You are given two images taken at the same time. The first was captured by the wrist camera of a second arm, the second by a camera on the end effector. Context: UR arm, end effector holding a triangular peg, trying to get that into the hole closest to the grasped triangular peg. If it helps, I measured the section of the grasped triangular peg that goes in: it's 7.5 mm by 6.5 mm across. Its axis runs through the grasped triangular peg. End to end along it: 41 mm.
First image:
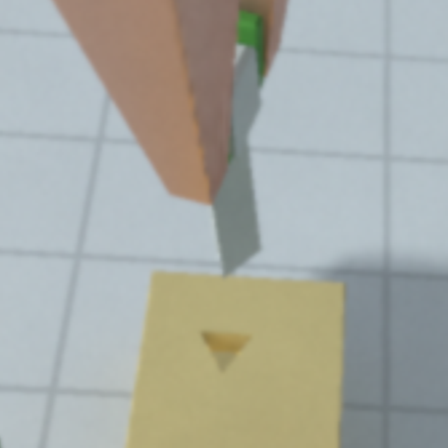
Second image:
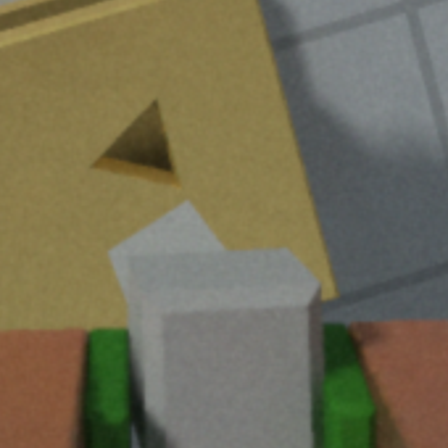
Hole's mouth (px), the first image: [225, 345]
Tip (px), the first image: [233, 256]
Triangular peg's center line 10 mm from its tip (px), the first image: [227, 214]
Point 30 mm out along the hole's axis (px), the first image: [226, 237]
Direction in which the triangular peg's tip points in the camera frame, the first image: [0.02, 0.68, 0.73]
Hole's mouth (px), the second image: [142, 151]
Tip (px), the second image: [162, 248]
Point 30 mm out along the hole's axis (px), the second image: [181, 238]
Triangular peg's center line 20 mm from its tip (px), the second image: [192, 302]
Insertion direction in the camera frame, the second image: [-0.10, -0.11, 0.99]
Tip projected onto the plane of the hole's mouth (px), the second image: [130, 167]
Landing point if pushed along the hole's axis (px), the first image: [231, 354]
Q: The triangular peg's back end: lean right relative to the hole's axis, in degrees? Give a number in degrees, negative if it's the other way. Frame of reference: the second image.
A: -1
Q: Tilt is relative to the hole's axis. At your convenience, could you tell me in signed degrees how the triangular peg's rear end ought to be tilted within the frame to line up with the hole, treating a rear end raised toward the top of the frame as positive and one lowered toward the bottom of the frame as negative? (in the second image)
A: -6°
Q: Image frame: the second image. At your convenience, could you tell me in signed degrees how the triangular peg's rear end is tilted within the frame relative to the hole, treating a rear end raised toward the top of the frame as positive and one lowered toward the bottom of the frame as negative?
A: +6°
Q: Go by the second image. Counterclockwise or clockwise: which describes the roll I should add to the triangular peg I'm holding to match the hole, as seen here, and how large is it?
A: Counterclockwise, 14°.
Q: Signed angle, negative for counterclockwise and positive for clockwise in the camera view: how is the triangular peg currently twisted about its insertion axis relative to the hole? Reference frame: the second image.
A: 14°
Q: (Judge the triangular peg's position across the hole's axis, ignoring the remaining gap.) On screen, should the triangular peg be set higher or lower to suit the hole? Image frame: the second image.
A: higher
